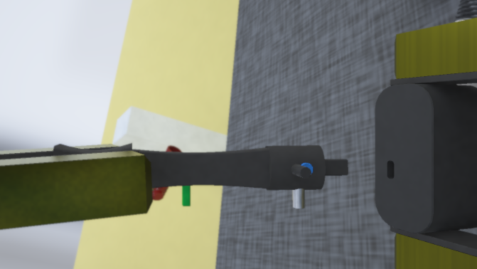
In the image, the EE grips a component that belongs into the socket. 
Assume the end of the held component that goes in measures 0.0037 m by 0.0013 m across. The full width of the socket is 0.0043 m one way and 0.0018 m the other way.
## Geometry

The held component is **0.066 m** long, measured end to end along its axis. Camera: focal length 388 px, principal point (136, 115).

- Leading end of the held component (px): (346, 167)
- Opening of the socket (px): (390, 169)
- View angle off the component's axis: 62 degrees
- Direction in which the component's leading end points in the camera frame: [1.00, -0.01, -0.01]
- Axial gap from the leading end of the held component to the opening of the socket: 11.1 mm
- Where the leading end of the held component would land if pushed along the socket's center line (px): (386, 165)
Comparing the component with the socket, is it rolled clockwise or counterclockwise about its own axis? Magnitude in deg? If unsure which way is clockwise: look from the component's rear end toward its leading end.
0 degrees
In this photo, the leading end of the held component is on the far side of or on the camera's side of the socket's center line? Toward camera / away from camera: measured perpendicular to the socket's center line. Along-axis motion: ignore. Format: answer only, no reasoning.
Far side
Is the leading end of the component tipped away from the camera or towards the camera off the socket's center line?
Towards
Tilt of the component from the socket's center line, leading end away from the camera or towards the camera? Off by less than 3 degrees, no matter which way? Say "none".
Towards
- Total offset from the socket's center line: 1.4 mm
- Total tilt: 14 degrees
